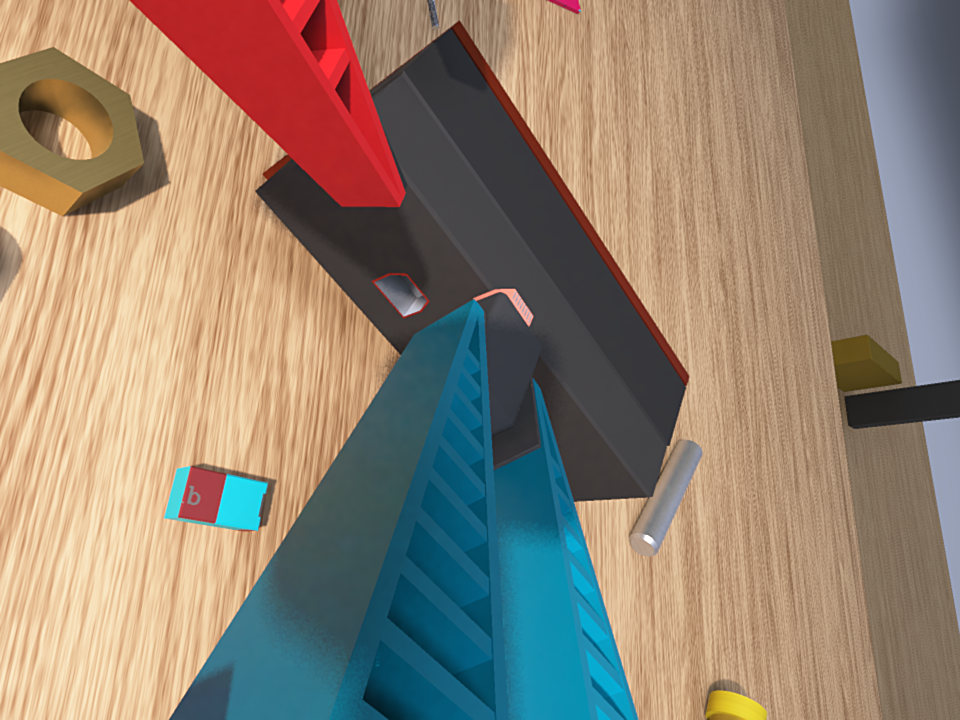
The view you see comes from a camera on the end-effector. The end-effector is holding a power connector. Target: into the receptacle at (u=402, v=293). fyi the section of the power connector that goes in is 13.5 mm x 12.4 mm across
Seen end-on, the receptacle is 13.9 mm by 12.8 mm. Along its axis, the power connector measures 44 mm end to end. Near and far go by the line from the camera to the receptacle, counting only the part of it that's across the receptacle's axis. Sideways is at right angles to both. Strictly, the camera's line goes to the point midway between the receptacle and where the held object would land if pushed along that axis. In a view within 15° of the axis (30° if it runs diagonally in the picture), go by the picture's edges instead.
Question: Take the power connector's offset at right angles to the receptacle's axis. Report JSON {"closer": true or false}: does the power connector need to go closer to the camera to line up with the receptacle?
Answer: {"closer": false}
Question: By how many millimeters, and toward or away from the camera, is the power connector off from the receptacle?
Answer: 20.4 mm toward the camera.
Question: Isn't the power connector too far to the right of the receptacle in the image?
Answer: Yes
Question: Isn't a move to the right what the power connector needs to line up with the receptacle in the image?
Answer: No
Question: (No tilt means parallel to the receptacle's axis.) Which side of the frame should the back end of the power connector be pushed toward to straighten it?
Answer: Left
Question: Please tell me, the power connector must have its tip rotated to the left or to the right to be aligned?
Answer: To the right.
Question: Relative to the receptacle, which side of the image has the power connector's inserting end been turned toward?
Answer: Left
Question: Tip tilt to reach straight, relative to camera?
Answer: 8° toward the camera.
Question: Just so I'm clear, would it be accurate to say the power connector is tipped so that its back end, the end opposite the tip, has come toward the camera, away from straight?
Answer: Yes
